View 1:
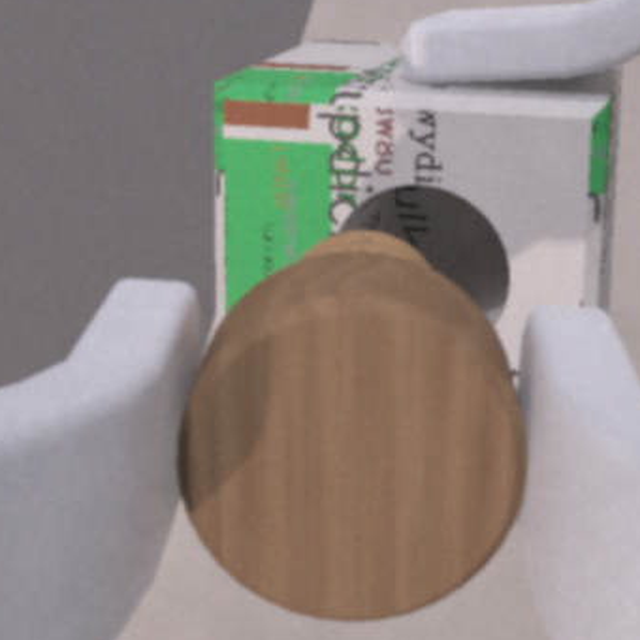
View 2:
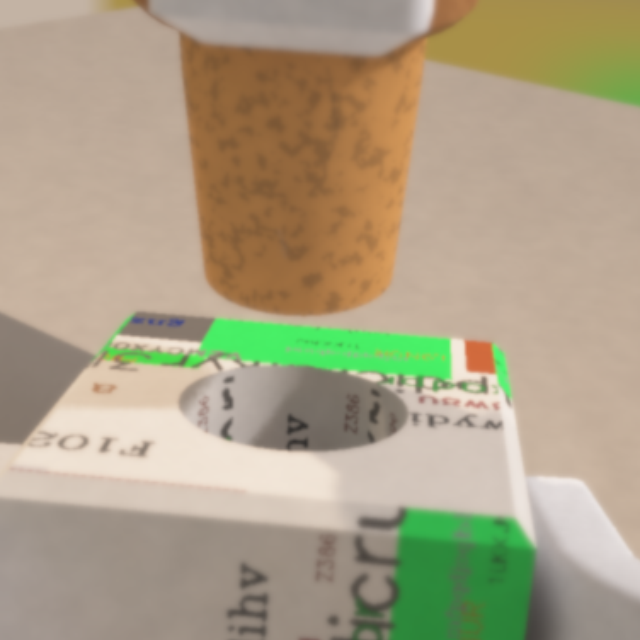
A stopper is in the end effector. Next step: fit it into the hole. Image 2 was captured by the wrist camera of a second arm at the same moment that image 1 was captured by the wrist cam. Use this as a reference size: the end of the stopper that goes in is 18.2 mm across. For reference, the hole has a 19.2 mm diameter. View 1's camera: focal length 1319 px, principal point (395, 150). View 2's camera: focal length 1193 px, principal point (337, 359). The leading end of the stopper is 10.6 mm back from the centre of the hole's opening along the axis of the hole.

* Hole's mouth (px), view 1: (418, 274)
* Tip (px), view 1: (362, 307)
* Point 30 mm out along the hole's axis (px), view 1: (351, 376)
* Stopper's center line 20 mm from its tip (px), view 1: (357, 388)
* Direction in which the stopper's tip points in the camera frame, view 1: [0.00, -0.21, 0.98]
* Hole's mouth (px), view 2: (293, 404)
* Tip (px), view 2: (298, 270)
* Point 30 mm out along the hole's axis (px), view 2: (315, 32)
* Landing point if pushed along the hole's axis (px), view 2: (291, 388)
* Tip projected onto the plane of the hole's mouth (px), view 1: (385, 276)
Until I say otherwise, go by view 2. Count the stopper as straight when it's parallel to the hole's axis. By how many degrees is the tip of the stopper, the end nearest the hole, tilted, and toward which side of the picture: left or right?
2° to the right
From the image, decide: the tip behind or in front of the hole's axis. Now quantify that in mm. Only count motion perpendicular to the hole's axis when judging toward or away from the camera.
Behind, 3.6 mm
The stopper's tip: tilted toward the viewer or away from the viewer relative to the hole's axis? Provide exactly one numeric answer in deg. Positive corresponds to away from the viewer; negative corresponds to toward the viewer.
12
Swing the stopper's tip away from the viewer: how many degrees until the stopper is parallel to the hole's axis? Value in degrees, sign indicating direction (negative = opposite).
-12
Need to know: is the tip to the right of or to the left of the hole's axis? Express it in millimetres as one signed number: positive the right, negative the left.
-0.2
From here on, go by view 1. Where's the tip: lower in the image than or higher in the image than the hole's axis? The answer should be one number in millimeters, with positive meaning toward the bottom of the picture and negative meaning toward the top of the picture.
0.5
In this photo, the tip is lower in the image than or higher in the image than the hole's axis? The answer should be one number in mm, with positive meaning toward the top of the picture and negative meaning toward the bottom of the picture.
-0.5
